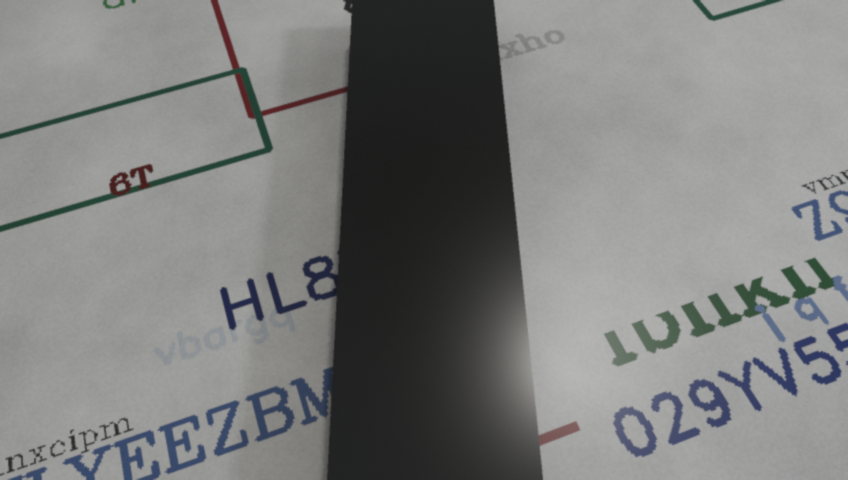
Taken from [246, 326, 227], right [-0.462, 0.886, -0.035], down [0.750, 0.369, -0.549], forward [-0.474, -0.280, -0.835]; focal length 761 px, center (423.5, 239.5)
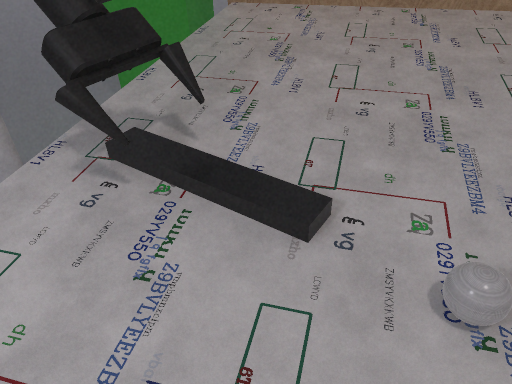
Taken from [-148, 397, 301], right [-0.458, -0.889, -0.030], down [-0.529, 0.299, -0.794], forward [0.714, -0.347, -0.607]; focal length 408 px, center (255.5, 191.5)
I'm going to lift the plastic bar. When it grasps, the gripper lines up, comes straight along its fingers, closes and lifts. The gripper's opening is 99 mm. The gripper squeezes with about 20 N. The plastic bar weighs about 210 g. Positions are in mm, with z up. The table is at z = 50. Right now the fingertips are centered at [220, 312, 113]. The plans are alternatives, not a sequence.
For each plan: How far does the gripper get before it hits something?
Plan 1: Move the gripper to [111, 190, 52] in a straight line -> About 118 mm
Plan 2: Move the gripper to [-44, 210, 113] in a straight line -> All the way
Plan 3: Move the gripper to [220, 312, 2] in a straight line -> About 61 mm
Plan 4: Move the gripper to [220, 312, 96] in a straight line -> All the way
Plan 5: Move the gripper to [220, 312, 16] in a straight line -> About 61 mm
